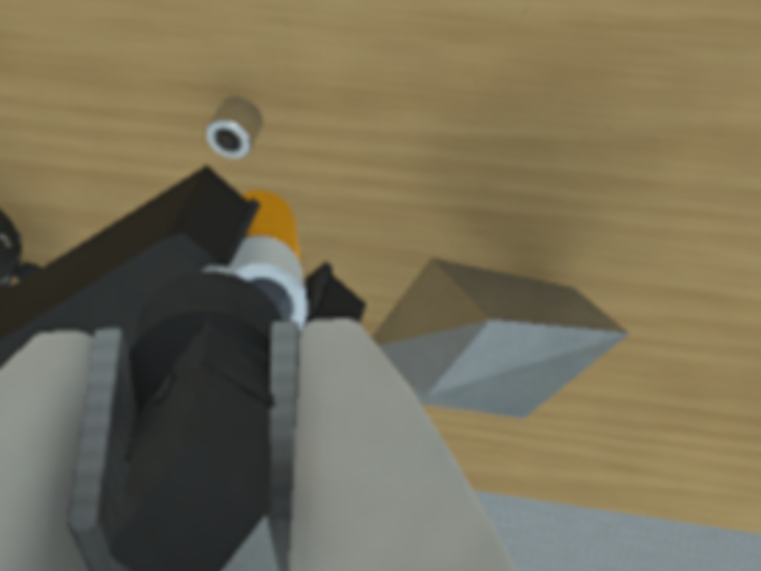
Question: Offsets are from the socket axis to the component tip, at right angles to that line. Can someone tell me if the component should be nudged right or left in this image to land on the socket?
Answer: It should be nudged right.
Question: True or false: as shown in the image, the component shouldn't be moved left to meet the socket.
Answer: True
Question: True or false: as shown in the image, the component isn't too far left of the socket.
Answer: False
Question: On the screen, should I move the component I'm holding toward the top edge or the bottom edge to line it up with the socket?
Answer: bottom
